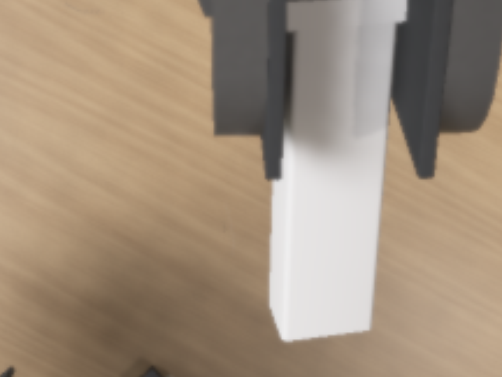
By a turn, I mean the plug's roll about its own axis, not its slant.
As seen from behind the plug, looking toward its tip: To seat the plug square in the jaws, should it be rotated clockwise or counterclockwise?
Clockwise
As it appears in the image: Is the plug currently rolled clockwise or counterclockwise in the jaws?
Counterclockwise
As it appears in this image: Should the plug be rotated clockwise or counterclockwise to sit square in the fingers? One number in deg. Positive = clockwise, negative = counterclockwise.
10
